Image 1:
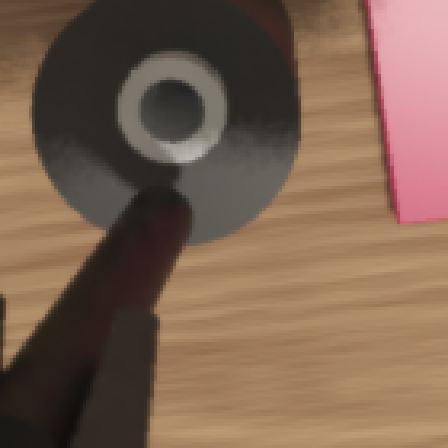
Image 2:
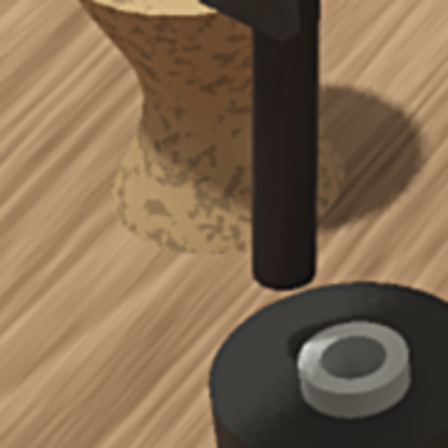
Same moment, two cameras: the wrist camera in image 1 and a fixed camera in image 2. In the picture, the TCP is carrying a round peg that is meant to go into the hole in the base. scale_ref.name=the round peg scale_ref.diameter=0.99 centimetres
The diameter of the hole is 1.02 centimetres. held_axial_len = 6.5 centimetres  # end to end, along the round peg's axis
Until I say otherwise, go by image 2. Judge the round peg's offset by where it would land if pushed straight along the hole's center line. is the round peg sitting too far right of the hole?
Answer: no
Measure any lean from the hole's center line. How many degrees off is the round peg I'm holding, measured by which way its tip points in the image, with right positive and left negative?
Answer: -6°
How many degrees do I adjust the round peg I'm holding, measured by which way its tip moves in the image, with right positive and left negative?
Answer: 6°
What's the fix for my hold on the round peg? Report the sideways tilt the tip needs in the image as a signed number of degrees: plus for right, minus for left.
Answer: 6°
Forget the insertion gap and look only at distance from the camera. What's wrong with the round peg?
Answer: Too far from the camera.
